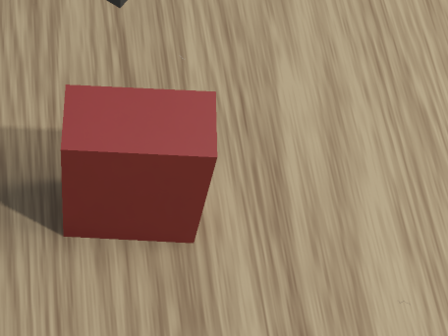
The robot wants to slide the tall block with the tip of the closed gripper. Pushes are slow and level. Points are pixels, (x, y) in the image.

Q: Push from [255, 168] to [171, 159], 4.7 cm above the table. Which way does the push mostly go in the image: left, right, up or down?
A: left

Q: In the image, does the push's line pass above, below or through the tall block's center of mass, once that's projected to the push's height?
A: Through it

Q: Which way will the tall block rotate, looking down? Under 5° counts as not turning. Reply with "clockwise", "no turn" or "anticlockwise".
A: no turn
